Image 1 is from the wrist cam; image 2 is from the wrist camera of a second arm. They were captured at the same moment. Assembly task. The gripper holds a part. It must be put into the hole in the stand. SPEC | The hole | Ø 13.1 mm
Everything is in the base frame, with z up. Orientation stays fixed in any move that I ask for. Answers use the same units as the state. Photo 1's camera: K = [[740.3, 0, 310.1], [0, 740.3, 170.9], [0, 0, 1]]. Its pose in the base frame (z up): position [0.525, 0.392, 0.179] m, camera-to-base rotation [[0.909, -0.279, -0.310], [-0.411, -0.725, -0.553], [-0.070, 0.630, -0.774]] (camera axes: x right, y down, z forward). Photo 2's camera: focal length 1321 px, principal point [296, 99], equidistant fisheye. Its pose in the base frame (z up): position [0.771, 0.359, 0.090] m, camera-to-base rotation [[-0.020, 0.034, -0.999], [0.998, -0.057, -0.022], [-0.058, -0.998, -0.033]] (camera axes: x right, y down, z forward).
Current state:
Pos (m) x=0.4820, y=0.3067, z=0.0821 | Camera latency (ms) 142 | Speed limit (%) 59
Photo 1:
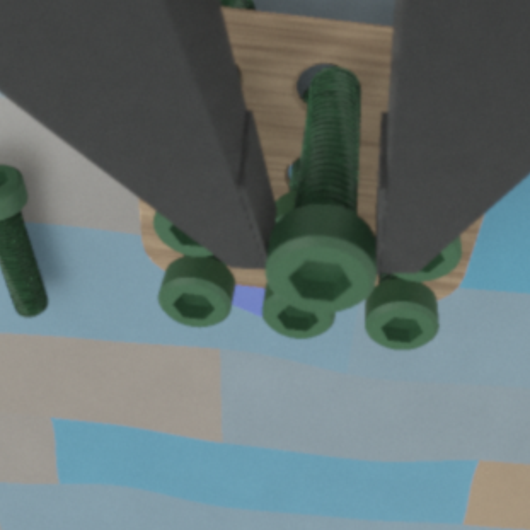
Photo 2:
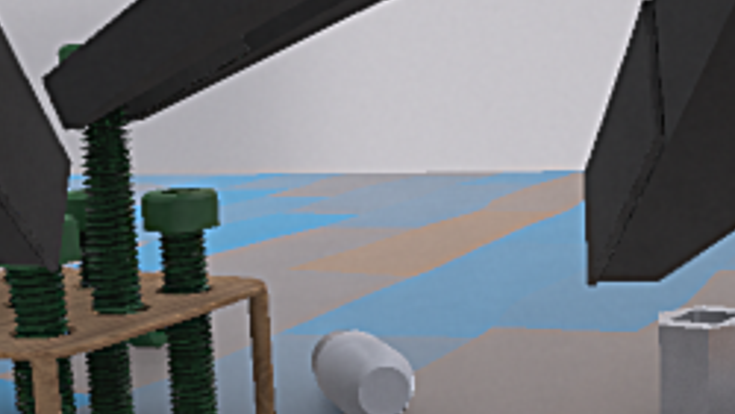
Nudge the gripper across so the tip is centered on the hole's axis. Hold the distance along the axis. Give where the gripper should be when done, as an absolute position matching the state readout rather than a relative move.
x=0.4790, y=0.3065, z=0.0821
